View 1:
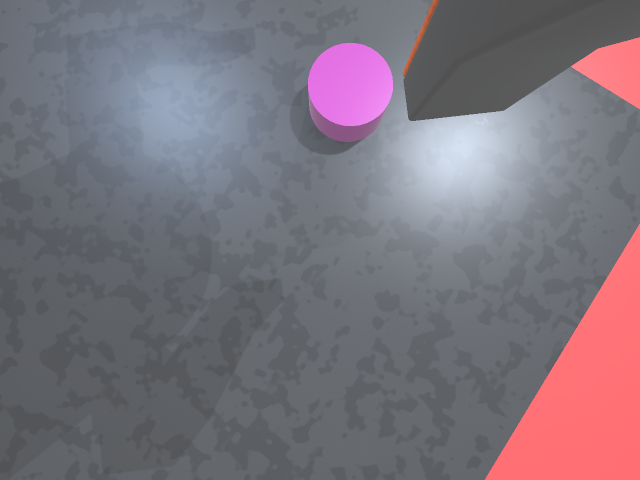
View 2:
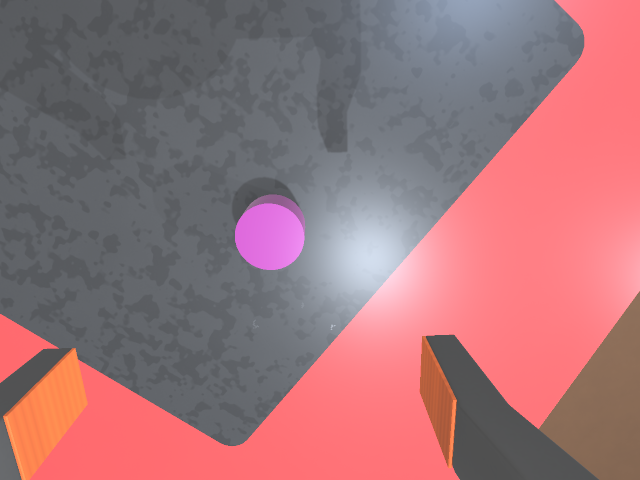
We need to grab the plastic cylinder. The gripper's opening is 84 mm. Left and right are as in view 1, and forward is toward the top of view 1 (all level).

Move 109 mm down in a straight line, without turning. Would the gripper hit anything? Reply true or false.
false
